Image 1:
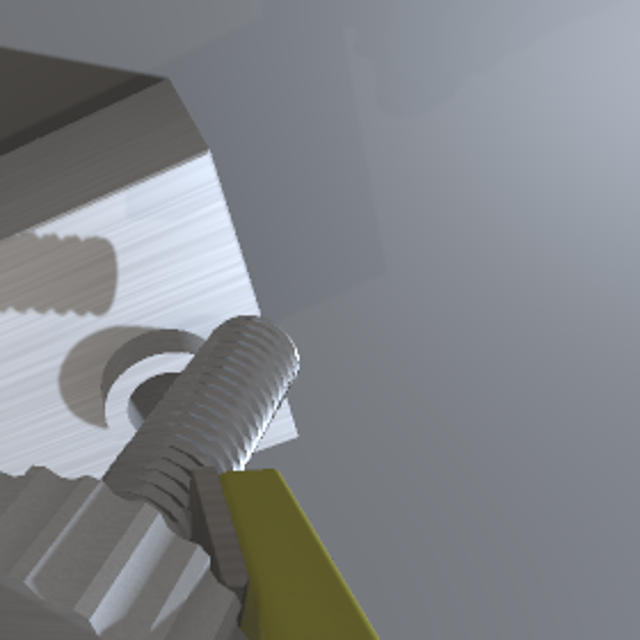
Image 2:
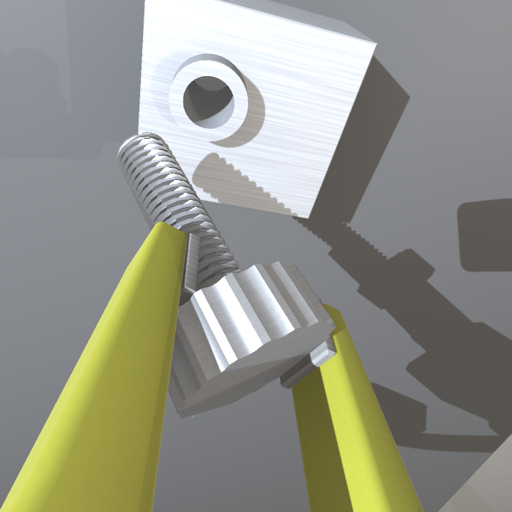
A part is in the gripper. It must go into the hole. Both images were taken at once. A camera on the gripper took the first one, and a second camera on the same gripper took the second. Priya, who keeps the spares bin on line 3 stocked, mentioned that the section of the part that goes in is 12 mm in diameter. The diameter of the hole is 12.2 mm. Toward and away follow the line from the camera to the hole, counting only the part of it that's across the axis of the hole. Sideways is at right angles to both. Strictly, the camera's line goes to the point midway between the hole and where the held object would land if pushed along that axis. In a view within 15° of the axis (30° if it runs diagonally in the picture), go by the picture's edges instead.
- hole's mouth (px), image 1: [168, 406]
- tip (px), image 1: [253, 355]
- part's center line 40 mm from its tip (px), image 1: [112, 568]
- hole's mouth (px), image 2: [208, 103]
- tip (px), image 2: [142, 153]
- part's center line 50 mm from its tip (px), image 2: [244, 342]
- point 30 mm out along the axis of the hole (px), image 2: [203, 158]
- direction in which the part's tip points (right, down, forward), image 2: [-0.48, -0.76, 0.44]
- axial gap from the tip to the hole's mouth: 10 mm
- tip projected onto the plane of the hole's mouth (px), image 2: [149, 135]
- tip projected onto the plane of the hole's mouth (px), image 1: [235, 314]

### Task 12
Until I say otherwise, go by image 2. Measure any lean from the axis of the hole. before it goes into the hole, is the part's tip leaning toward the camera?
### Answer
yes

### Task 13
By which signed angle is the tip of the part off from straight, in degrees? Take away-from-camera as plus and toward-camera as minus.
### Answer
-8.7°

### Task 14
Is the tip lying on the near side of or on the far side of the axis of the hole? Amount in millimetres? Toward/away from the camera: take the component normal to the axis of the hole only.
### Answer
far side, 12 mm

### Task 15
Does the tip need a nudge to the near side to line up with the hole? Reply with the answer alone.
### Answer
yes

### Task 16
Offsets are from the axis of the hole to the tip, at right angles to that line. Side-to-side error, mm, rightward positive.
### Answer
-12 mm

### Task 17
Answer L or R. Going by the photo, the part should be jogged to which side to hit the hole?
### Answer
R

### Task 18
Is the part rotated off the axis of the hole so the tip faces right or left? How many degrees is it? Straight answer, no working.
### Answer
left, 30.7°

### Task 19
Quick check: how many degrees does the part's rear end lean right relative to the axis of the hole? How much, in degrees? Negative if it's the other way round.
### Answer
+30.7
